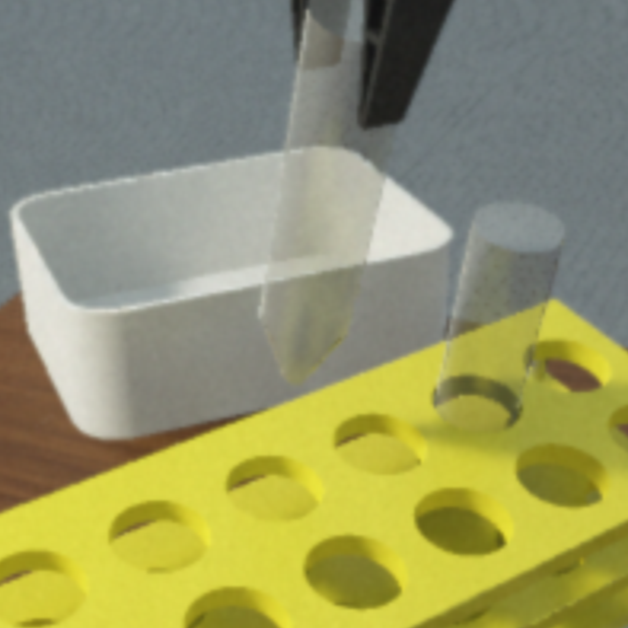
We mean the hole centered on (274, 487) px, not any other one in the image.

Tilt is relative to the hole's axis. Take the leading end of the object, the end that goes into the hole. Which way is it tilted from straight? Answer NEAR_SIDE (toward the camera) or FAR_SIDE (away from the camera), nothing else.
FAR_SIDE
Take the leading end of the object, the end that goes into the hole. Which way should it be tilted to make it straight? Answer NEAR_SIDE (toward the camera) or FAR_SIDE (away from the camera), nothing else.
NEAR_SIDE
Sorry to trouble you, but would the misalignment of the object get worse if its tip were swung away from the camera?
Yes
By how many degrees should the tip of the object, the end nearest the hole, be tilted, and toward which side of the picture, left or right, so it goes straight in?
3° to the right
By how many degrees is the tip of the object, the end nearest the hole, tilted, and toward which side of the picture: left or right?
3° to the left
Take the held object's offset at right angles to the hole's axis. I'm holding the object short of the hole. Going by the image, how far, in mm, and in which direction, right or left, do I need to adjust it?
2 mm, left
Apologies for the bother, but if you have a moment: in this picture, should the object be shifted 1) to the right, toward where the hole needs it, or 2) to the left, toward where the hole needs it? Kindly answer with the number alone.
2
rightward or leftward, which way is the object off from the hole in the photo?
rightward
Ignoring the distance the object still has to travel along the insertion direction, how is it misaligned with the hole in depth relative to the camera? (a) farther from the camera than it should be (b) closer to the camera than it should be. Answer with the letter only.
a
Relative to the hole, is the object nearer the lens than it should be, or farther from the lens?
Farther
